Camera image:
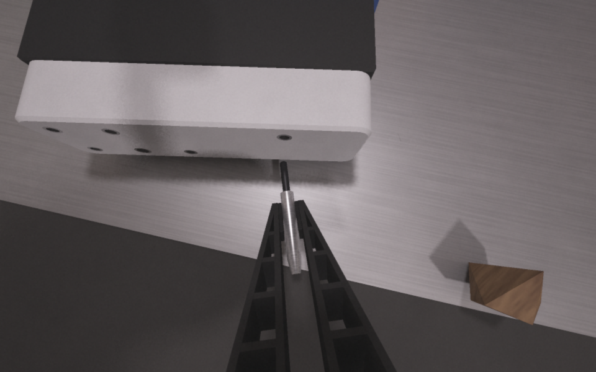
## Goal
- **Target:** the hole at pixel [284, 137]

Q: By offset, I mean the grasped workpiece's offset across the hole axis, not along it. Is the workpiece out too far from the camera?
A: Yes
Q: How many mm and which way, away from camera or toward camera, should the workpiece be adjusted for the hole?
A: 33.4 mm toward the camera.
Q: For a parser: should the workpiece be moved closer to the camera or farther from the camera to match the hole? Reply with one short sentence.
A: It should be moved closer to the camera.
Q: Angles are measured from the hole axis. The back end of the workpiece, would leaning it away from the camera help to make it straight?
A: Yes
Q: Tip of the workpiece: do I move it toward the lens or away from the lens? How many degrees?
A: Toward the lens, 8°
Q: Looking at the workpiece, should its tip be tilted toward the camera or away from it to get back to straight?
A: toward
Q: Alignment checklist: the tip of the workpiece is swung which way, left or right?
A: left
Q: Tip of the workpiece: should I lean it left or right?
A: Right.
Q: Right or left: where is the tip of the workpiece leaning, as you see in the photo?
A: left
